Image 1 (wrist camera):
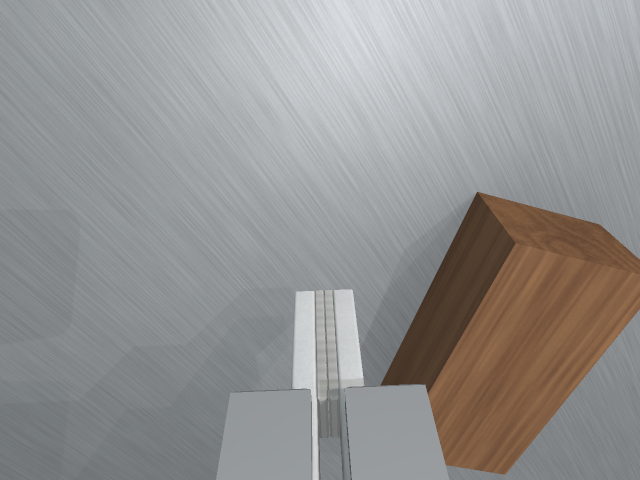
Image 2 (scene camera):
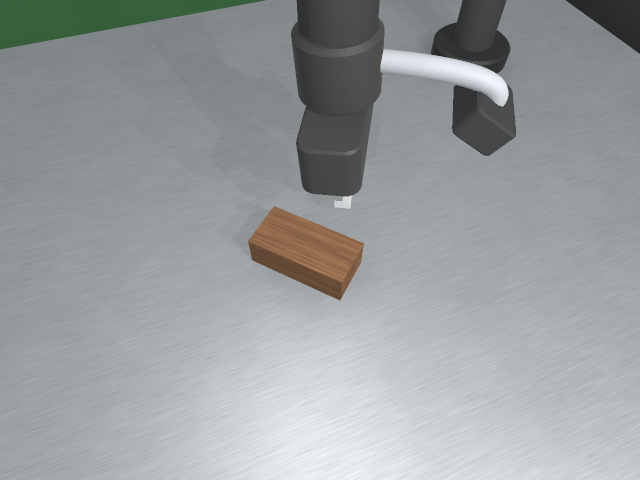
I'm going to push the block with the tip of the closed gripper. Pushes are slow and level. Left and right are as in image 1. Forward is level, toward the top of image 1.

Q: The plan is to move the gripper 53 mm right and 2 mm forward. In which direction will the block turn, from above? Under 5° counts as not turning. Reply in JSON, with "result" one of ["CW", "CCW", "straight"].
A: {"result": "CW"}
